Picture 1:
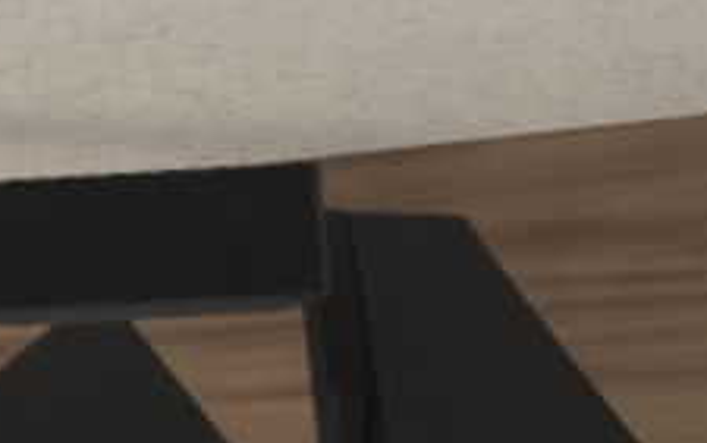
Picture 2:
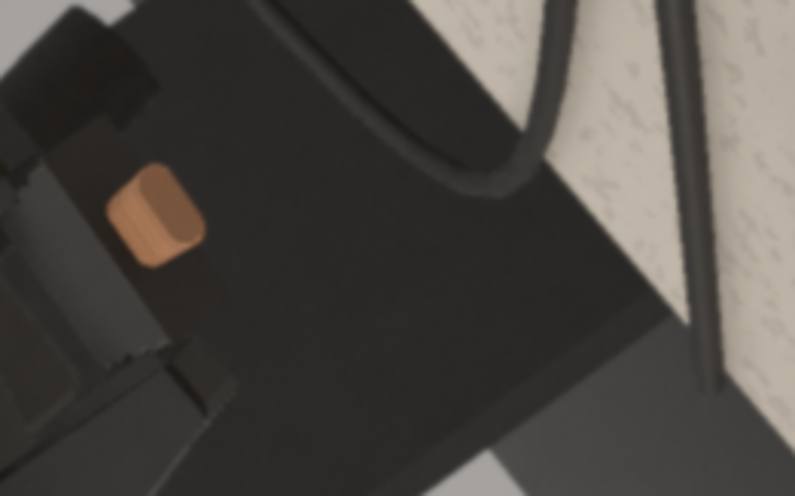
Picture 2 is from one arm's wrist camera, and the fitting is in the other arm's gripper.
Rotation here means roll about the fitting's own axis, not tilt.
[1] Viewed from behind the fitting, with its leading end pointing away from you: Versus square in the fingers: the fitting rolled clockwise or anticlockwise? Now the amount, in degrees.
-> Anticlockwise, 5°
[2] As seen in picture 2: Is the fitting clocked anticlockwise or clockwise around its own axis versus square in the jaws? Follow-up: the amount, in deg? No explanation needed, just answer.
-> Clockwise, 5°
